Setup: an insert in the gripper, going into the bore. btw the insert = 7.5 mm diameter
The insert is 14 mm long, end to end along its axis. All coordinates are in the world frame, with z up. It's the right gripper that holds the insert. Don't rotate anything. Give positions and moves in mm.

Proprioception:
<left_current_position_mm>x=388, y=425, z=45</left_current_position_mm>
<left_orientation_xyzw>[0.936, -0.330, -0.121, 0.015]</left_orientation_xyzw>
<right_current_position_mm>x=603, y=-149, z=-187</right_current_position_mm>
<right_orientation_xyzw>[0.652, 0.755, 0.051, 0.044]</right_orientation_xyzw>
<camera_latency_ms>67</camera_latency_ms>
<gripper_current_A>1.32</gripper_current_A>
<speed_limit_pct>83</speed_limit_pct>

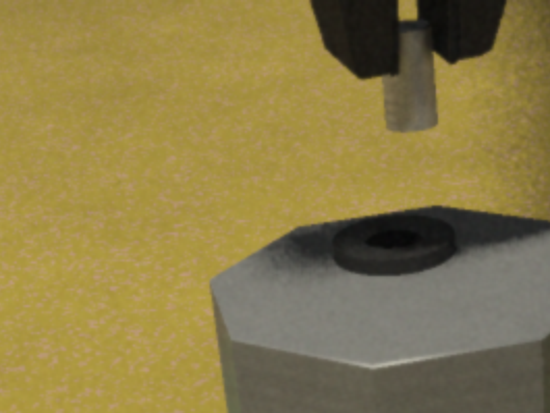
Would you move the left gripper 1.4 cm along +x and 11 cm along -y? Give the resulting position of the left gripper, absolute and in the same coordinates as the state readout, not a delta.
x=402, y=315, z=45
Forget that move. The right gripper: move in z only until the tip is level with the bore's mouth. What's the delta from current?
x=0, y=0, z=-20
